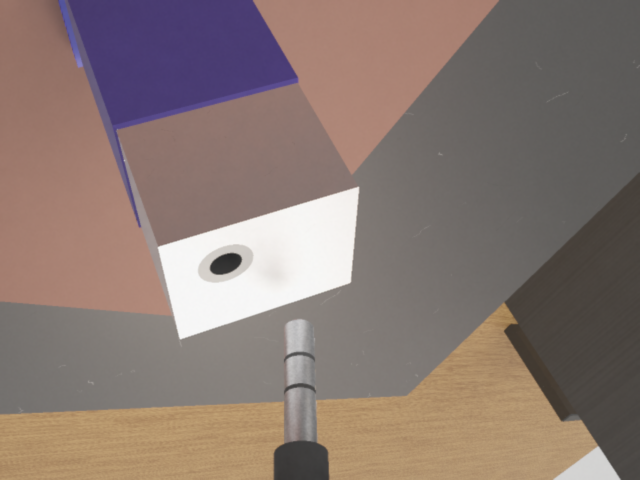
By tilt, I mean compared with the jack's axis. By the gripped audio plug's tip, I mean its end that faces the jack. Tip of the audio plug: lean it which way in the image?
Left

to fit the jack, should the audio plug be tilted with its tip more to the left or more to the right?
left

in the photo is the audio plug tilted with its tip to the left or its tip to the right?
right

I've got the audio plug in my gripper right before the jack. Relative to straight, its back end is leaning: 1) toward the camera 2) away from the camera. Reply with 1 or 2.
1

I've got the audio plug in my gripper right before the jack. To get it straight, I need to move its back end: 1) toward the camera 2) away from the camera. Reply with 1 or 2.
2

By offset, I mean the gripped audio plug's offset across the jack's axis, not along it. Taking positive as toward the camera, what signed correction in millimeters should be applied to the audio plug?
+22.1 mm

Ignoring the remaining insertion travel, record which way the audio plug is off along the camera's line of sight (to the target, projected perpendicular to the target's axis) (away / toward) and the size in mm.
Away, 22.1 mm

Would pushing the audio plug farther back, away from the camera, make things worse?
Yes

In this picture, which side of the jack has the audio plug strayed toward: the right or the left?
It has strayed toward the right.

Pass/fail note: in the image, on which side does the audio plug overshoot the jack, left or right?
Right
